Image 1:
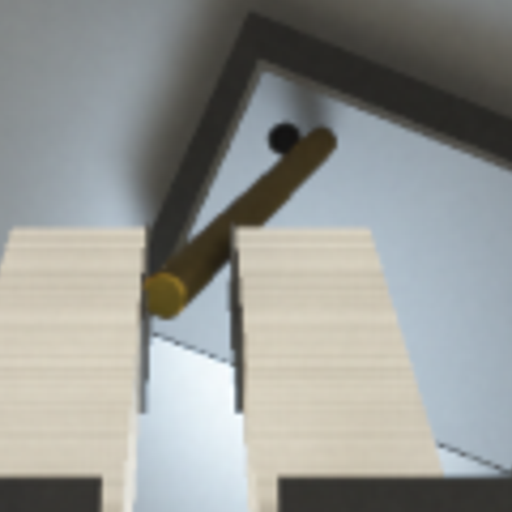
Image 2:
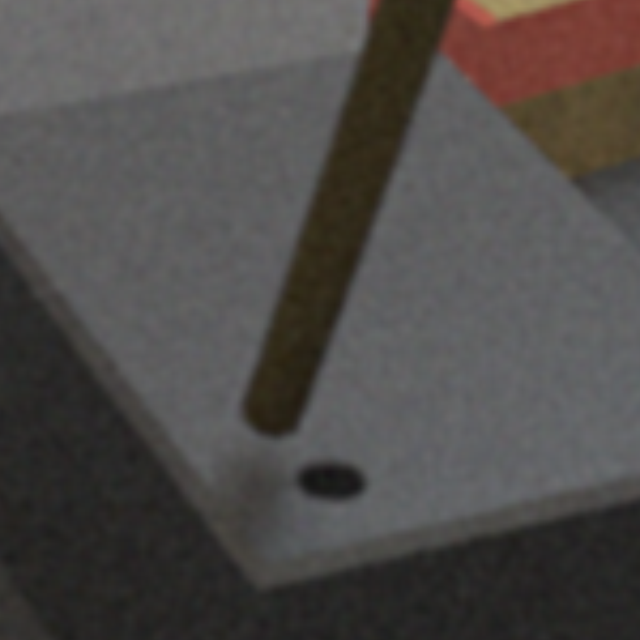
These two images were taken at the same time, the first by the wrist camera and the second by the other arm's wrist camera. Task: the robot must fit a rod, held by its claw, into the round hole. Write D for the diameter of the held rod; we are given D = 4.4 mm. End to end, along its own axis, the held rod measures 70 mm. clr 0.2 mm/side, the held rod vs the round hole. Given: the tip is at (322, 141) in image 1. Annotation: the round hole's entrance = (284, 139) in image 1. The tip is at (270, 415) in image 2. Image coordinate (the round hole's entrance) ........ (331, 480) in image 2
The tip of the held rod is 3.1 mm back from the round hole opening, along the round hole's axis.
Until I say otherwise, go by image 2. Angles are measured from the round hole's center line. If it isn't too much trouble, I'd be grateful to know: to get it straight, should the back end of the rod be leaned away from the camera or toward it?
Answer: Away
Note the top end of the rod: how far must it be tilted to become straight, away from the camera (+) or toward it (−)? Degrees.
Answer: 17°
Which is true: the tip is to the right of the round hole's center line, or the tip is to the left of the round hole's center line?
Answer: Left
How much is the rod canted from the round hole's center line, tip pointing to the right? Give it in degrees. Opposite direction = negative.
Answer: -10
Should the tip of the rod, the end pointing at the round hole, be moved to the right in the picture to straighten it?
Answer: Yes
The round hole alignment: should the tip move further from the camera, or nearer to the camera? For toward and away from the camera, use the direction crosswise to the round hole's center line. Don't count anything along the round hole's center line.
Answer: Nearer
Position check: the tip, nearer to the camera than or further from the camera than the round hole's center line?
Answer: Further
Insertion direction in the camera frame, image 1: [-0.01, -0.20, 0.98]
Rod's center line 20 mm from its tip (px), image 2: (340, 218)
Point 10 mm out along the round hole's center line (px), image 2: (343, 354)
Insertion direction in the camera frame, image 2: [-0.05, 0.72, 0.70]
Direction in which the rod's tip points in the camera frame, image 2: [-0.20, 0.46, 0.86]
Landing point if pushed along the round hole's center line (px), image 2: (267, 452)
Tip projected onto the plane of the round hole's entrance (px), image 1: (320, 134)
